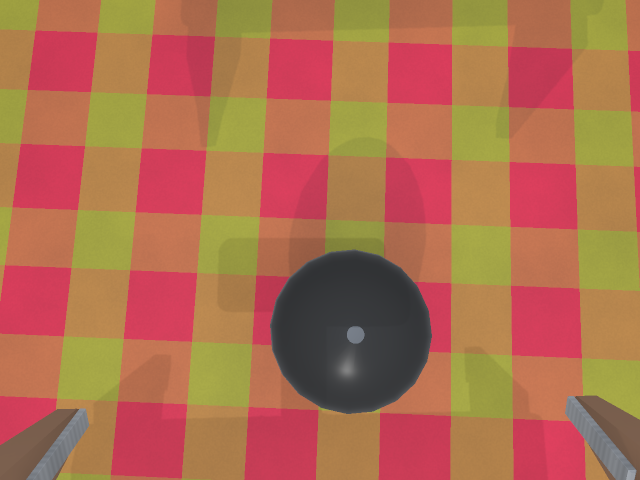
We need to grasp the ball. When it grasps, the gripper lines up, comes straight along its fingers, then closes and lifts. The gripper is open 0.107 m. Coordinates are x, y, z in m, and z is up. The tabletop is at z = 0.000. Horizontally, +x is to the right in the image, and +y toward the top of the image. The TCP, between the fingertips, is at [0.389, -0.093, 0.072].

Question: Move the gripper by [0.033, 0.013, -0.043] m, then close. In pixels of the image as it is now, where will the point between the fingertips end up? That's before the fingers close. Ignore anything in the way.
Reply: [430, 336]

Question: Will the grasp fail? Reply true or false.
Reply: false

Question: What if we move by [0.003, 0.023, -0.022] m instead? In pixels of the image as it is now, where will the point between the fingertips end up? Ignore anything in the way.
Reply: [337, 305]

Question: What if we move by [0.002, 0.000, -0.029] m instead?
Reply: [333, 387]
